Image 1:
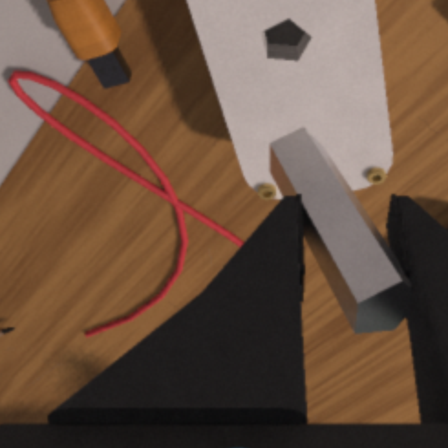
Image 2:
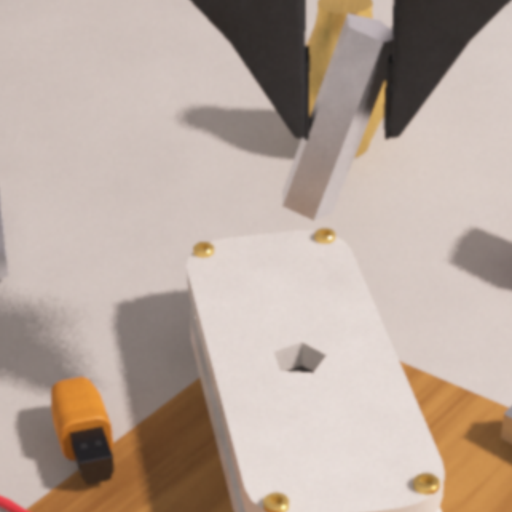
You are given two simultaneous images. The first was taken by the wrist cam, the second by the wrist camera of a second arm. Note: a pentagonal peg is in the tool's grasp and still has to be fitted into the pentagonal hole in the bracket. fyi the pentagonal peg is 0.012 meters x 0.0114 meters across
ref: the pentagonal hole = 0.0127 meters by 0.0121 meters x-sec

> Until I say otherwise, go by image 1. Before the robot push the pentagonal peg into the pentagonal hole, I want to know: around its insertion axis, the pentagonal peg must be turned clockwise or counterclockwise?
Counterclockwise

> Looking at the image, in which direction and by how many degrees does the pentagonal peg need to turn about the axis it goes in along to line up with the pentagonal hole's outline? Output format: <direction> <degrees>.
counterclockwise 12

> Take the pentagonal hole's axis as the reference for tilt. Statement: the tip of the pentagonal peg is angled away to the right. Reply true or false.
false

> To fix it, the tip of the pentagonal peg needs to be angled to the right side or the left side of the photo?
It needs to be angled to the right side.

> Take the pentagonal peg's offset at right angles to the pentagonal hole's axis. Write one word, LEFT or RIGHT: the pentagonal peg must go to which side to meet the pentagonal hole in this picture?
LEFT

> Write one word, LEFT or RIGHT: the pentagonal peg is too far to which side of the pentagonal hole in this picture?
RIGHT

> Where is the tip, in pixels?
(293, 152)

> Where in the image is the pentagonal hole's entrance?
(285, 41)

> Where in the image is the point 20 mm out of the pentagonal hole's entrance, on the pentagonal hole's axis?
(286, 90)

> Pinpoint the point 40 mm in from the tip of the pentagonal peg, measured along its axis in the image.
(384, 305)

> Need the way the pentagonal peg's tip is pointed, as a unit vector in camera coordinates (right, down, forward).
[-0.32, -0.57, 0.76]

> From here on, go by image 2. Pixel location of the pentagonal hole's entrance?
(299, 358)

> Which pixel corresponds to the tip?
(304, 205)

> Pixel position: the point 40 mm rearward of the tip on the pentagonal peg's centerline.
(370, 31)

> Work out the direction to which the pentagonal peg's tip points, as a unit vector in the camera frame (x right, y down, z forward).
[-0.30, 0.74, 0.61]

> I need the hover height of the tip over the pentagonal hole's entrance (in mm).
40.7 mm

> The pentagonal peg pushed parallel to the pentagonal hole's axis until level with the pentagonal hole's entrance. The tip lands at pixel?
(303, 357)

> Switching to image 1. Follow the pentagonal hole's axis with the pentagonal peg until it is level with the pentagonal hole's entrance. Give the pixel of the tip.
(289, 40)
